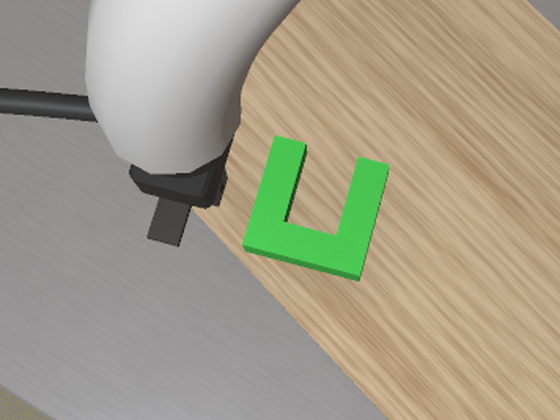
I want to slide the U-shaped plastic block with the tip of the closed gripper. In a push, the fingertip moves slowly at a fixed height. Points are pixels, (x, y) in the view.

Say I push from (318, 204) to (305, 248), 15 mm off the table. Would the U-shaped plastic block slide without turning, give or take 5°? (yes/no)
yes
